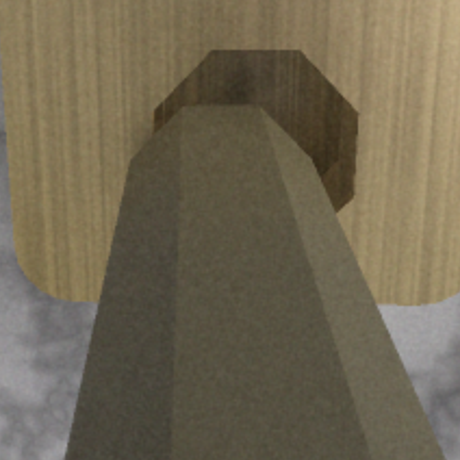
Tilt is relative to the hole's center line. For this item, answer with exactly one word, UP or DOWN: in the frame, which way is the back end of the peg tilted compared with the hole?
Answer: DOWN

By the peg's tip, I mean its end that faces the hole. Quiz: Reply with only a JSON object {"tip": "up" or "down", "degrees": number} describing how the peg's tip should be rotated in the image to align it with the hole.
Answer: {"tip": "down", "degrees": 1.8}

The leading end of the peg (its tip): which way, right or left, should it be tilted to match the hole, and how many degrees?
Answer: Right, 2.7°

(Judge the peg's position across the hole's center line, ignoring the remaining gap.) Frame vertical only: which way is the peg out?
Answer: Toward the bottom

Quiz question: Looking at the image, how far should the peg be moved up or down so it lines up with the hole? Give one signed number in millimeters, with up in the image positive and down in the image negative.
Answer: +7.1 mm

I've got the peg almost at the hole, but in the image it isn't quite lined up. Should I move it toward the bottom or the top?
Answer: top

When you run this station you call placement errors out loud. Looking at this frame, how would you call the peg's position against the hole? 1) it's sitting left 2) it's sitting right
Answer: 1

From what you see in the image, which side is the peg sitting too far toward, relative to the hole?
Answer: The left

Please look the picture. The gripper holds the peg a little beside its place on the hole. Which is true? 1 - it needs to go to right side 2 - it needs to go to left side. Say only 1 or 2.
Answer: 1
